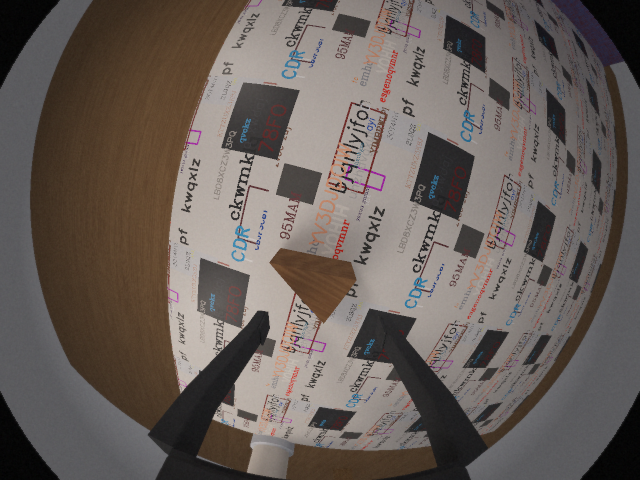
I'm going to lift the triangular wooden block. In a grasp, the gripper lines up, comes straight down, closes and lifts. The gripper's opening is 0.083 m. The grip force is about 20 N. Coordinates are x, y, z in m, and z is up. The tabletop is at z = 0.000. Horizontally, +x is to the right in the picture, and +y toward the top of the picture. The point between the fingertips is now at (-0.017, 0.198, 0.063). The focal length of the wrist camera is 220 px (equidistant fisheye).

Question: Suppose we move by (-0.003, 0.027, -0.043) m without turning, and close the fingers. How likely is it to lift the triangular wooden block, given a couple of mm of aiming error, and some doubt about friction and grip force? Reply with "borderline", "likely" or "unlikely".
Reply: likely

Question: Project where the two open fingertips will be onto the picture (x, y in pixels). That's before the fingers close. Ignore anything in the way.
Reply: (274, 268) and (366, 271)

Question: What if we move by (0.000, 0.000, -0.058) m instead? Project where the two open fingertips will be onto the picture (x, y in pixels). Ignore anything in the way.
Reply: (282, 288) and (365, 291)

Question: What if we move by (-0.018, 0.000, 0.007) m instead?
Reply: (244, 323) and (354, 330)

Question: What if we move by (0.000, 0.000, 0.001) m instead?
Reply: (269, 320) and (376, 324)

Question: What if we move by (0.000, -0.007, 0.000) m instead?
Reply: (270, 327) and (375, 330)
